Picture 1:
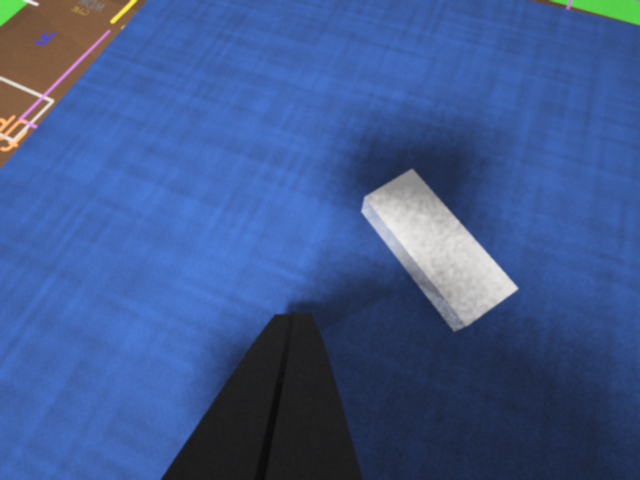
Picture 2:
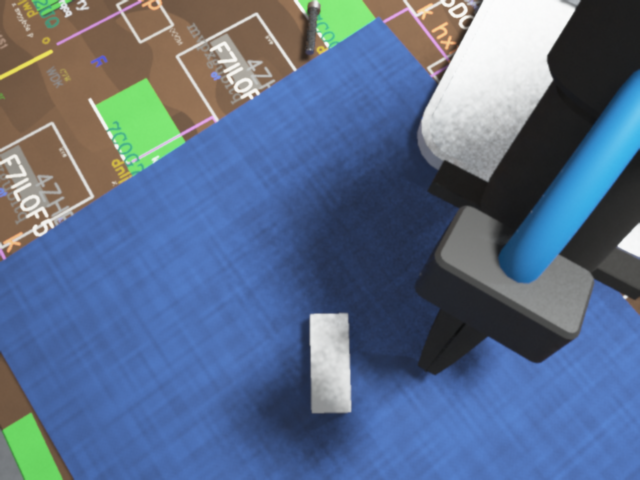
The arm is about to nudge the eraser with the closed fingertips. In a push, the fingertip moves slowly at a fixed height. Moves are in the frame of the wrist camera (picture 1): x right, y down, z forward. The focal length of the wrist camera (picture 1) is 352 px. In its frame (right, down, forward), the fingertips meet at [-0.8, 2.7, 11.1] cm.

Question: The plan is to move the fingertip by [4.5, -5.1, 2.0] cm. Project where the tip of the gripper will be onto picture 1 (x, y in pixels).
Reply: [419, 175]

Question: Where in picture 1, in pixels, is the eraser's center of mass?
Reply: [432, 246]

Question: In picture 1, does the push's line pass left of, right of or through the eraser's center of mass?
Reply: Left of it

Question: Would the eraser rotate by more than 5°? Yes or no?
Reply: Yes

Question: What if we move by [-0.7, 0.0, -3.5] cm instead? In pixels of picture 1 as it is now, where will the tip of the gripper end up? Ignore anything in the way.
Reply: [249, 368]
